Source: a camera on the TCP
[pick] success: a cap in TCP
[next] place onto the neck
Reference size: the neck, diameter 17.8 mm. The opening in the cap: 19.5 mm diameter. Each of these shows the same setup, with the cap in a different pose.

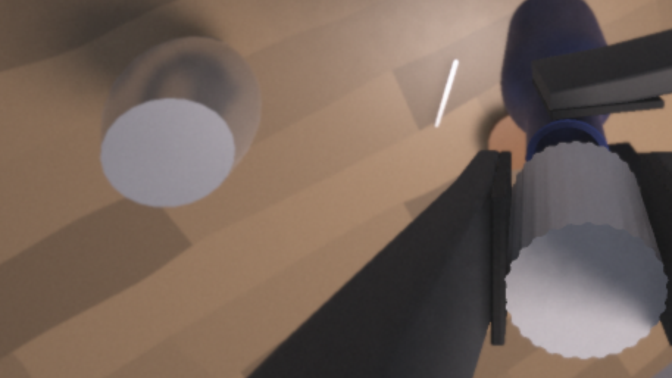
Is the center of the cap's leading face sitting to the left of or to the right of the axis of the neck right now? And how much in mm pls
0.5 mm right
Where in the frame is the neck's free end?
(567, 159)

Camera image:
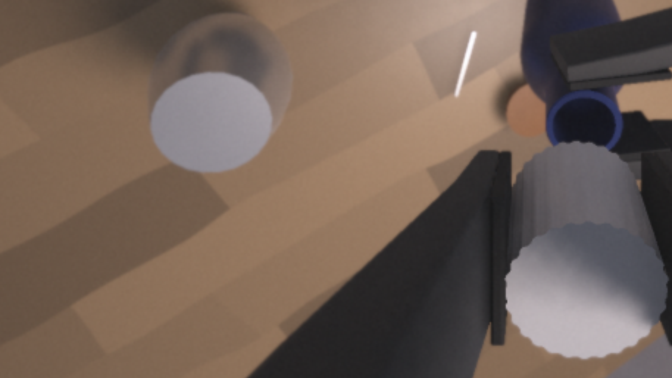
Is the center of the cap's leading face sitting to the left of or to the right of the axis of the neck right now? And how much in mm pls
3.3 mm left
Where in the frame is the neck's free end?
(583, 126)

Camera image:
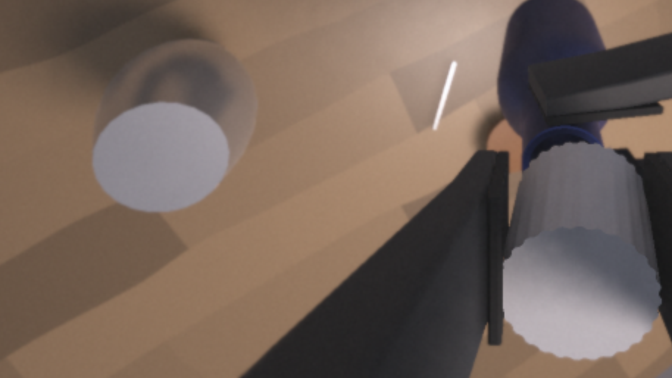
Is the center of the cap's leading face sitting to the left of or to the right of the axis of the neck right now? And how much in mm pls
2.4 mm right
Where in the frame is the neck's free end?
(564, 166)

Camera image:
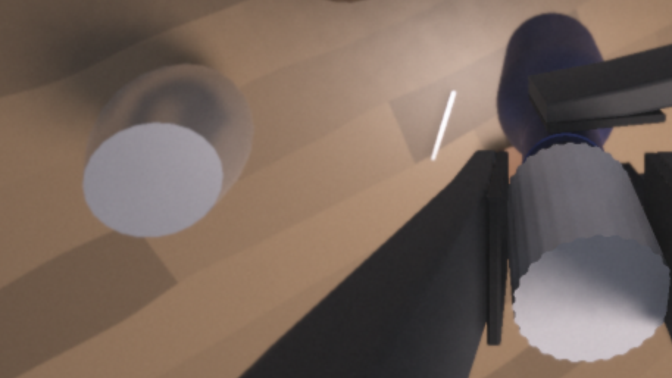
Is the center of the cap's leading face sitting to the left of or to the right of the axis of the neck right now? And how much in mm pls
0.0 mm
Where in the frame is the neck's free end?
(565, 175)

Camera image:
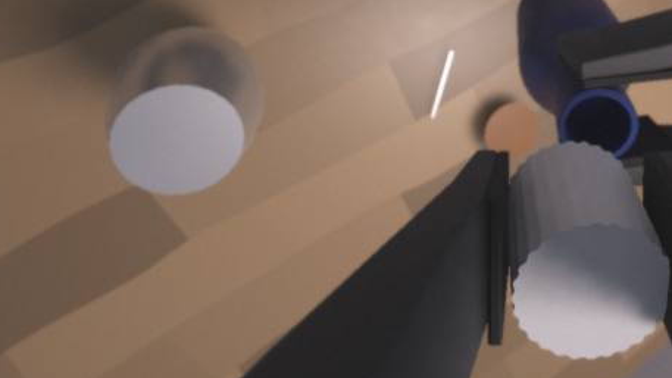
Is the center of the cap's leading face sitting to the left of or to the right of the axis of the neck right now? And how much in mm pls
9.1 mm left
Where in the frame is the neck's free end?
(598, 127)

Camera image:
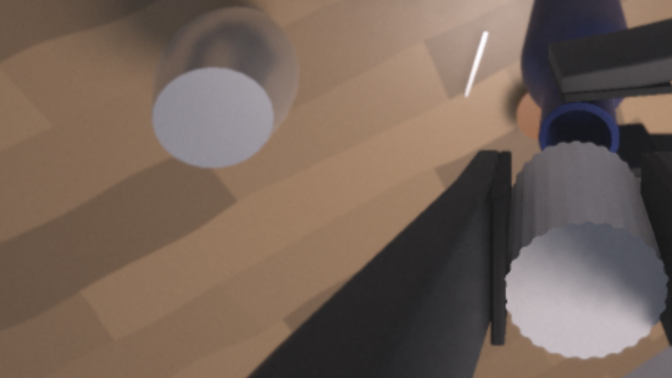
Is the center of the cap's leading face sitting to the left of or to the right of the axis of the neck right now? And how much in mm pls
0.8 mm left
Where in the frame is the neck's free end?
(578, 139)

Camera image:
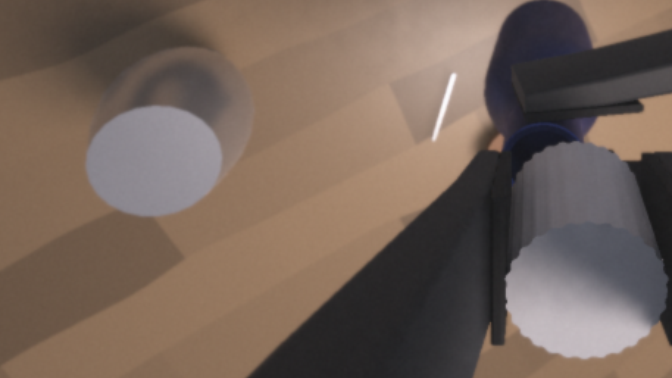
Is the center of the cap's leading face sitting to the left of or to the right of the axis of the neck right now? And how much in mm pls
5.7 mm right
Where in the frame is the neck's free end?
(543, 163)

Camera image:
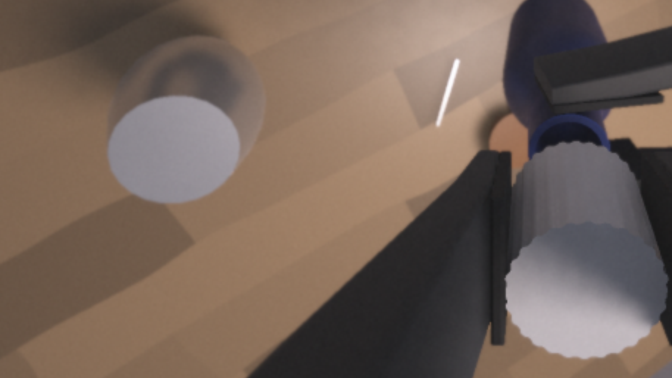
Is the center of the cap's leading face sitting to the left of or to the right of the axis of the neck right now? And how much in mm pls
0.0 mm
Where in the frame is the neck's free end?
(569, 152)
